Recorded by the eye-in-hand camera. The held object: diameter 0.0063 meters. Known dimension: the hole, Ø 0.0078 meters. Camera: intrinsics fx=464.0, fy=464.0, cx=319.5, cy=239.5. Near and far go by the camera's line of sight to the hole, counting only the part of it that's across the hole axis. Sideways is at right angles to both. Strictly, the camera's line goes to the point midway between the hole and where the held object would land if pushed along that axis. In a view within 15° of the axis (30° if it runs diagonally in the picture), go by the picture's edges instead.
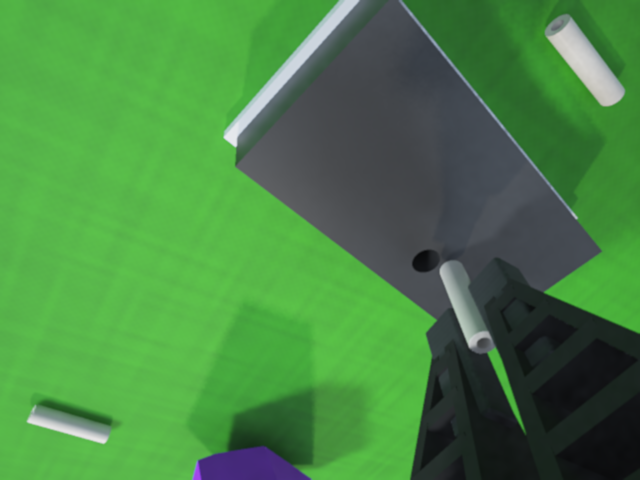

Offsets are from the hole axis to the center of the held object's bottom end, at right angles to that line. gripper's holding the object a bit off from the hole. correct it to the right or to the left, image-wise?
to the left

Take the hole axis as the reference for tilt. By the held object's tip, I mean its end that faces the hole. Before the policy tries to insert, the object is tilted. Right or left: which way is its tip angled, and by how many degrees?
Right, 4 degrees

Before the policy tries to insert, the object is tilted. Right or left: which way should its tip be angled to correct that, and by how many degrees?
Left, 4 degrees

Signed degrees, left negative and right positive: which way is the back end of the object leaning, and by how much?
-4°

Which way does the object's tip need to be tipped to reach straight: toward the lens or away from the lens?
Toward the lens, by 7°.

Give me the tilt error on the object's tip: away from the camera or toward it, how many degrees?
Away from the camera, 7°

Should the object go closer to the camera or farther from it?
Closer
